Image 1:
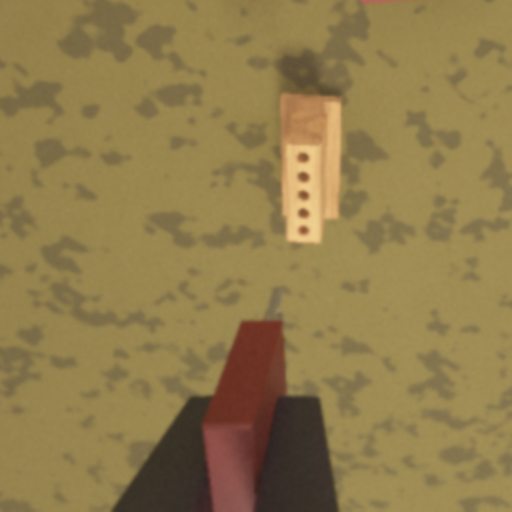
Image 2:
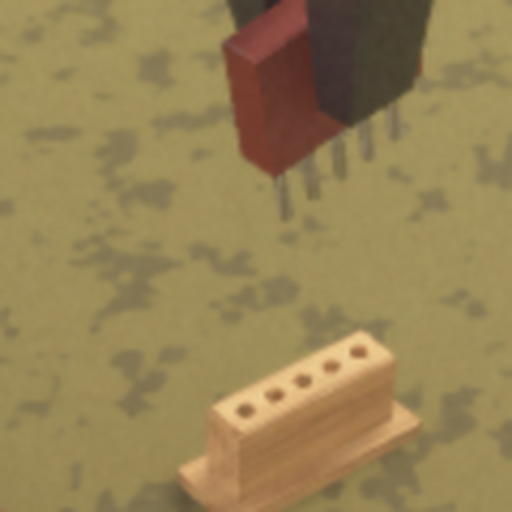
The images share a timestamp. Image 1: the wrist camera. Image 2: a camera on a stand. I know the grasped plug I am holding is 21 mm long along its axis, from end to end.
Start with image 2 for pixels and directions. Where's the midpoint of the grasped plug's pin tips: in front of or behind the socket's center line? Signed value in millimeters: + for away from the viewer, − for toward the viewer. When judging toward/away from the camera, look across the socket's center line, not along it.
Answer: 3.1
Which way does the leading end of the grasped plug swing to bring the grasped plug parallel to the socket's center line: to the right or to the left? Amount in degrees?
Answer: left, 7.3°
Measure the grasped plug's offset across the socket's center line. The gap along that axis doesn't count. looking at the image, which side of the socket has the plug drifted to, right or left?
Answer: right
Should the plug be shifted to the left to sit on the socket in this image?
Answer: Yes
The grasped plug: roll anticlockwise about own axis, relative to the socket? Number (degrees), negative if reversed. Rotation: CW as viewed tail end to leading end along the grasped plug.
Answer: 3.9
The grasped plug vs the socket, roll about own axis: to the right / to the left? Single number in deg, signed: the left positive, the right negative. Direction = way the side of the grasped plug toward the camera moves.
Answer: -3.9
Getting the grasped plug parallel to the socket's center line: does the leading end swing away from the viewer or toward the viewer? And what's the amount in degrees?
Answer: toward, 7.9°
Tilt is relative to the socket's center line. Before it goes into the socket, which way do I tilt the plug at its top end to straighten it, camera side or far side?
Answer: Far side
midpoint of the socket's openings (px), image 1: (303, 195)
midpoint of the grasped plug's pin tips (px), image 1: (280, 340)
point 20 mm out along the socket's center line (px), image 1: (279, 303)
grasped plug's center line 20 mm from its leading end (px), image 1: (238, 493)
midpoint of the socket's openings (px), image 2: (302, 380)
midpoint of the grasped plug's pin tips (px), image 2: (341, 176)
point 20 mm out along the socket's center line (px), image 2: (307, 211)
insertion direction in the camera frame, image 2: [-0.03, 0.84, 0.54]
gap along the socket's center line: 21.9 mm
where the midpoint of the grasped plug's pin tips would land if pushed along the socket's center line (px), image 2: (335, 360)
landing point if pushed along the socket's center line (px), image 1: (305, 218)
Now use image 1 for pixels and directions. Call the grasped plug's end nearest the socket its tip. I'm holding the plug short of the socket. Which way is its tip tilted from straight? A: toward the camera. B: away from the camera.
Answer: B
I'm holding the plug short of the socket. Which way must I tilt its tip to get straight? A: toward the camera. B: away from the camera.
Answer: A
